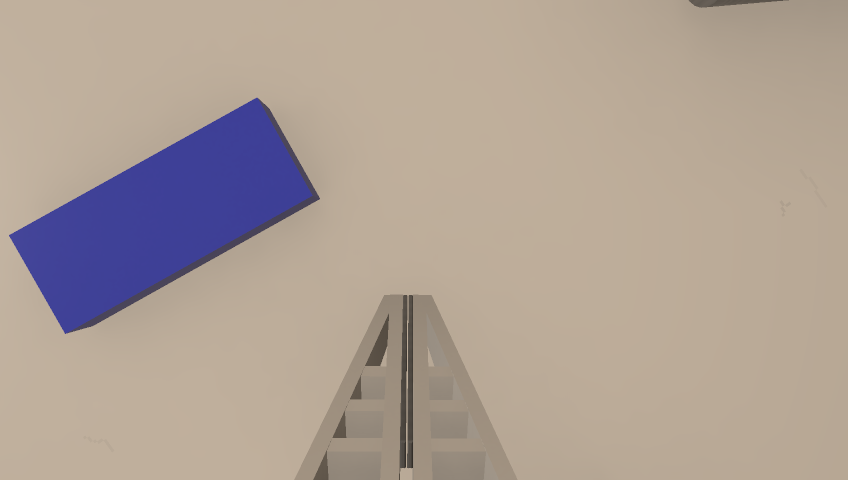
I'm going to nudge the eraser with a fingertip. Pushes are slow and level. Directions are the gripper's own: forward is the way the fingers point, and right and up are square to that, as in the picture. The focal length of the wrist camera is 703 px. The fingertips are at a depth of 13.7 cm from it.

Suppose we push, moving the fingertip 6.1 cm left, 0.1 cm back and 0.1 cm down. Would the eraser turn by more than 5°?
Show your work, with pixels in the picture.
The push goes from (407, 306) to (95, 310).
In the picture, it goes mostly left.
The center of mass is at (171, 216).
The push's line passes below the center of mass.
Pushing left, below the center of mass, turns it clockwise.
Answer: Yes.
